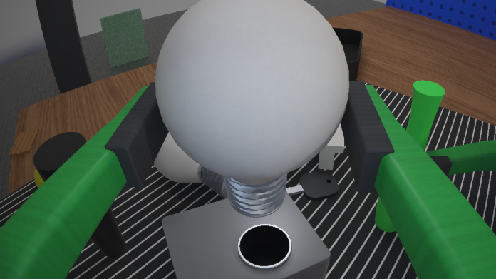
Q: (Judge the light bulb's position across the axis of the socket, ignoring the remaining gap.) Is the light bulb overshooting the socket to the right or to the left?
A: left
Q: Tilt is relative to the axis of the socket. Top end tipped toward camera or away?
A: toward
